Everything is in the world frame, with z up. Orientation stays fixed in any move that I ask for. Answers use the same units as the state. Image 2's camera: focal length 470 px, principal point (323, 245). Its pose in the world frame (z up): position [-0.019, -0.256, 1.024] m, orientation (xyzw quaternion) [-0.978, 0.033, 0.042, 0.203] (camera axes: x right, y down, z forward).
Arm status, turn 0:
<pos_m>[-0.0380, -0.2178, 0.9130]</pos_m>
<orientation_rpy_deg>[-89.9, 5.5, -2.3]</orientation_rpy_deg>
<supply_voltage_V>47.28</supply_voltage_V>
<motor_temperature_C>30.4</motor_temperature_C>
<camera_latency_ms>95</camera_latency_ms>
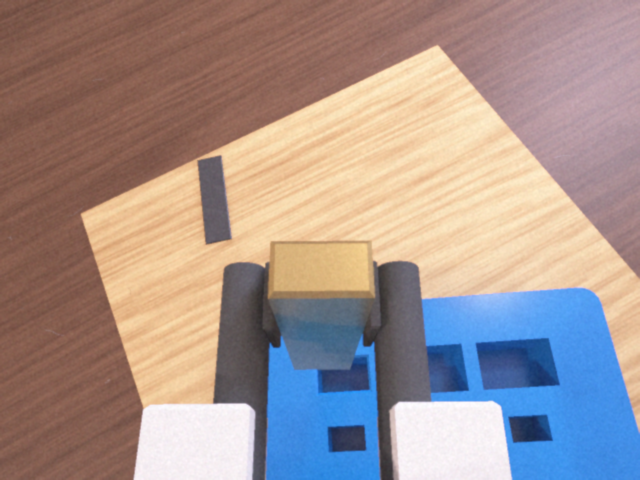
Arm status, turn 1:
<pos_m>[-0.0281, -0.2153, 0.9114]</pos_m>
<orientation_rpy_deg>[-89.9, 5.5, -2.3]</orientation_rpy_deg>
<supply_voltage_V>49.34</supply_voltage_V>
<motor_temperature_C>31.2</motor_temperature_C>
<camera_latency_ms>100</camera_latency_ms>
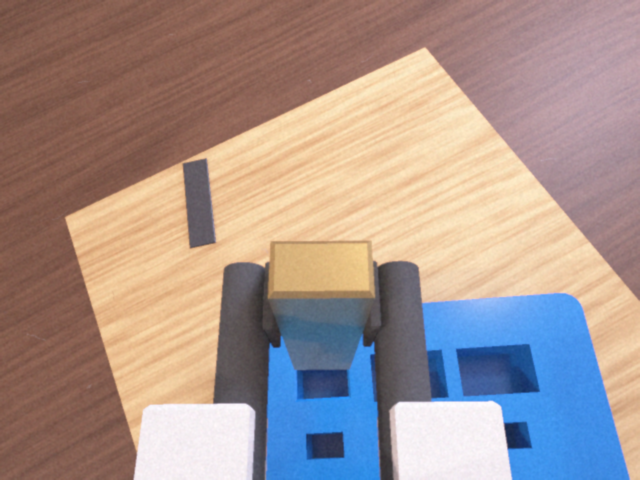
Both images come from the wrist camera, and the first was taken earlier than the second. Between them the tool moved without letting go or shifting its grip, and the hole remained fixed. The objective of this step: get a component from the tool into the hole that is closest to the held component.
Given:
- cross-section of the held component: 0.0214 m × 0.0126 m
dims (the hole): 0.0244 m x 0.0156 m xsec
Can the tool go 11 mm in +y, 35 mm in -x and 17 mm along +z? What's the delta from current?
[-0.0350, 0.0110, 0.0170]
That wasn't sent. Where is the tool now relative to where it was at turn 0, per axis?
[0.0099, 0.0025, -0.0016]
